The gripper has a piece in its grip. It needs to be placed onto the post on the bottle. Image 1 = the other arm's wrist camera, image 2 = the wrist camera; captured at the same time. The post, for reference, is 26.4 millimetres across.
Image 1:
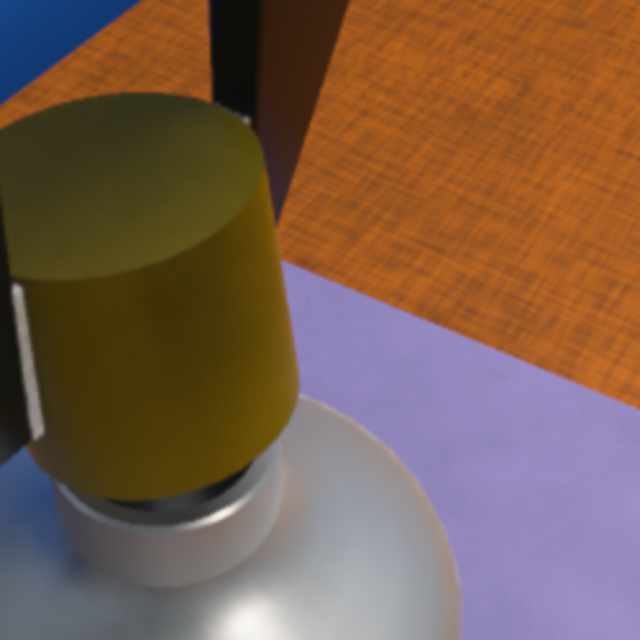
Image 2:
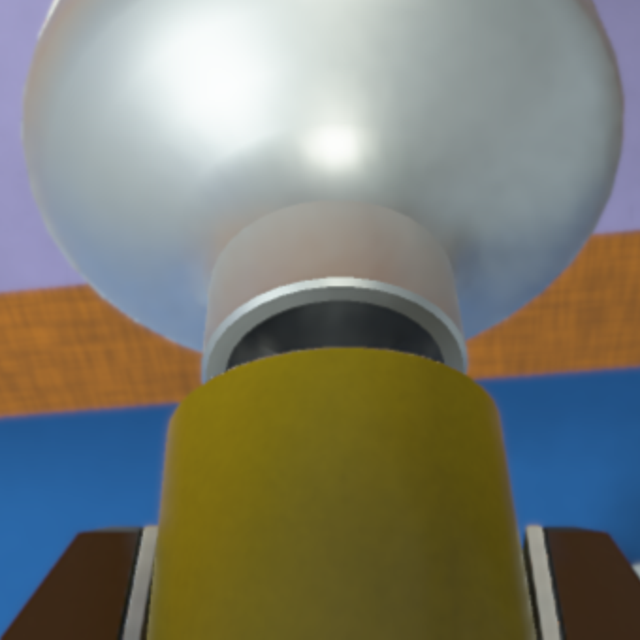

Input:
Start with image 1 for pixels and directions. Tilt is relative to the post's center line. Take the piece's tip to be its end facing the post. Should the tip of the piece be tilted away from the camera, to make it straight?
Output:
Yes
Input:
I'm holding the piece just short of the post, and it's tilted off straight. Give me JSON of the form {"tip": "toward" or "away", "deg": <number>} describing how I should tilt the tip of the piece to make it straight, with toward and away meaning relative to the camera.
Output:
{"tip": "away", "deg": 7}
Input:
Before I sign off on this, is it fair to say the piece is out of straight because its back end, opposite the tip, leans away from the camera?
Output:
Yes
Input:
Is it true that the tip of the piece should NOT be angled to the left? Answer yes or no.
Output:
no
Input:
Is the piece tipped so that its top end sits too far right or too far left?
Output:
left
